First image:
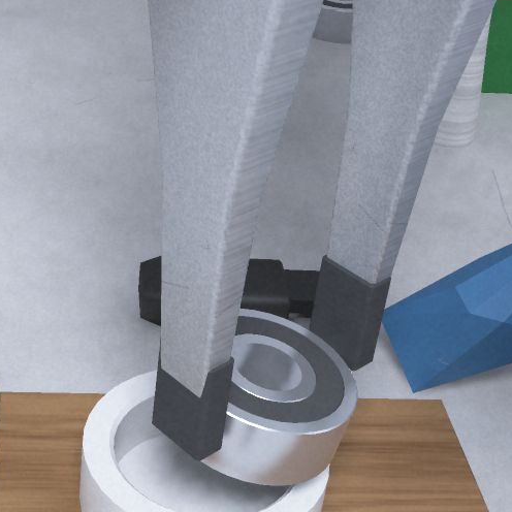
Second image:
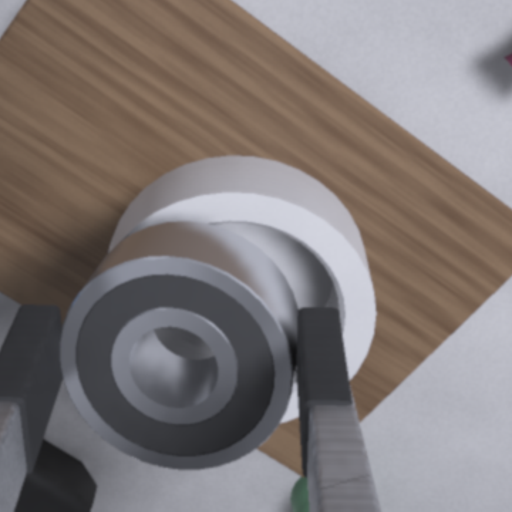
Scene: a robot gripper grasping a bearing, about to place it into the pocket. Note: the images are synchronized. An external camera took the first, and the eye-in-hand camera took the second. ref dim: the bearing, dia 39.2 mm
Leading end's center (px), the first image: [247, 417]

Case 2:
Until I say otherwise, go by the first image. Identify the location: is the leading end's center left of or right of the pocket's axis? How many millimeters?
7.8 mm right

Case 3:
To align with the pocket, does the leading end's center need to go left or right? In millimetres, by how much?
7.8 mm left
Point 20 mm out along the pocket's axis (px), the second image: [231, 391]
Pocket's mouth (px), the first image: [205, 445]
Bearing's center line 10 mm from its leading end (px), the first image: [261, 382]
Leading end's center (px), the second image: [191, 322]
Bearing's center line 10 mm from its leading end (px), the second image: [179, 353]
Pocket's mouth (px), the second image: [235, 317]
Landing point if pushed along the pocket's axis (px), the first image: [243, 441]

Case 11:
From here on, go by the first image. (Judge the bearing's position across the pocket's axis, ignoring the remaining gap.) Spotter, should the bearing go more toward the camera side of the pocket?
Yes

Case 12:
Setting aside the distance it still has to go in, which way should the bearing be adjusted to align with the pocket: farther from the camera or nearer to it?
Nearer
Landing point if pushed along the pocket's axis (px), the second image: [194, 299]
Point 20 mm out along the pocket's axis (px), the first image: [215, 373]

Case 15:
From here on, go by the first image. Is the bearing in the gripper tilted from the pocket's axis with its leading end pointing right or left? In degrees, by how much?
10° left

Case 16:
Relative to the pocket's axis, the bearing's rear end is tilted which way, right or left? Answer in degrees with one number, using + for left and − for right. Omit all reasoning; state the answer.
-10

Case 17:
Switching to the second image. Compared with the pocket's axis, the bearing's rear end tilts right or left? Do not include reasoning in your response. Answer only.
Left

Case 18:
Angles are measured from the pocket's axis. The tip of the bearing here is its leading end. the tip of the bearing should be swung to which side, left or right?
left
